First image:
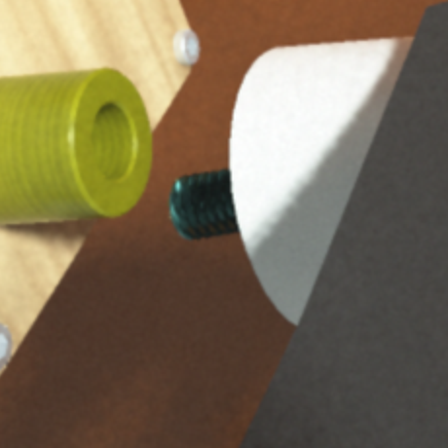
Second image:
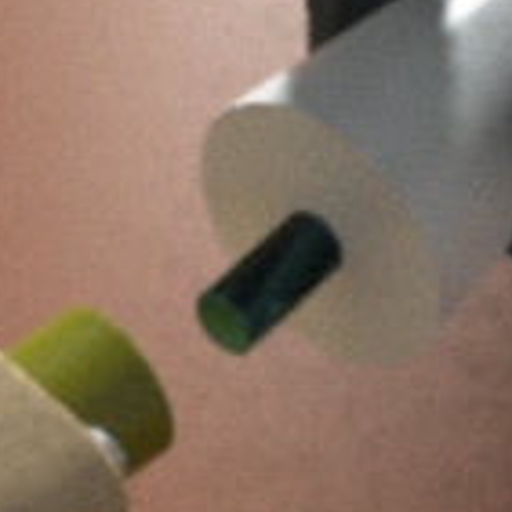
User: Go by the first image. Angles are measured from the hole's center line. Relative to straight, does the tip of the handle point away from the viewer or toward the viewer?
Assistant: away
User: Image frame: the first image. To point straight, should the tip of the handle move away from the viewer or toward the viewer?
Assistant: toward
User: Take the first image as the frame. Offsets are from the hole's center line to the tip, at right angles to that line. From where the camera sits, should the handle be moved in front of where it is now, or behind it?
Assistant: behind
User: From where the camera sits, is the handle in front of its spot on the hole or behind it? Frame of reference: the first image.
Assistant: in front
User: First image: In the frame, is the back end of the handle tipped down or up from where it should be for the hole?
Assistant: up
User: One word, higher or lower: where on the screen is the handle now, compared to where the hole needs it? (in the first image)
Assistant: lower
